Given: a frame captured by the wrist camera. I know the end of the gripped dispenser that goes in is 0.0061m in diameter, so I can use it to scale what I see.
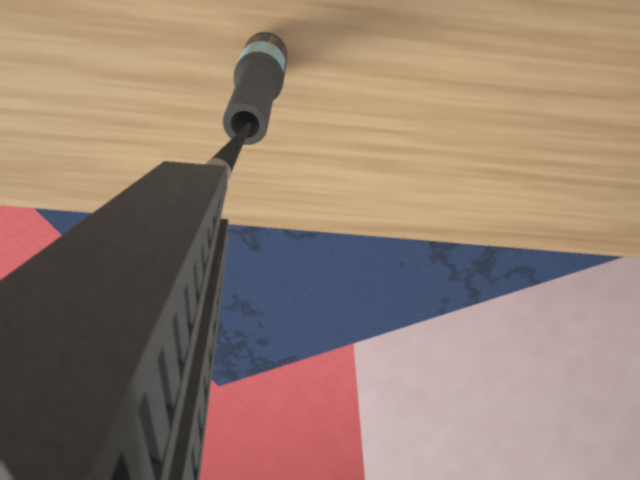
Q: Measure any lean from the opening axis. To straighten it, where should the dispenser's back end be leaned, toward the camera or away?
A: It should be leaned away from the camera.

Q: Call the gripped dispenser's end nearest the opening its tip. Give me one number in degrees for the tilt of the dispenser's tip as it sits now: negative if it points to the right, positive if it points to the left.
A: -7.0°

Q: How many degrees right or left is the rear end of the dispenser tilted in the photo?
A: 7.0° left.

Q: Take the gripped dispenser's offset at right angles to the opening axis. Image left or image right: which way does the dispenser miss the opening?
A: Image right

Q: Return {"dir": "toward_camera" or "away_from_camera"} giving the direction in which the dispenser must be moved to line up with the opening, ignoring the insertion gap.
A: {"dir": "away_from_camera"}

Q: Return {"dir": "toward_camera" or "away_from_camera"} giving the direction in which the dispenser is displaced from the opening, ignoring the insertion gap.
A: {"dir": "toward_camera"}

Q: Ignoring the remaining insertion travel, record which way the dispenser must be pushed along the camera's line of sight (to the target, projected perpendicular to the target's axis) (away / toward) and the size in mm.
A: Away, 1 mm
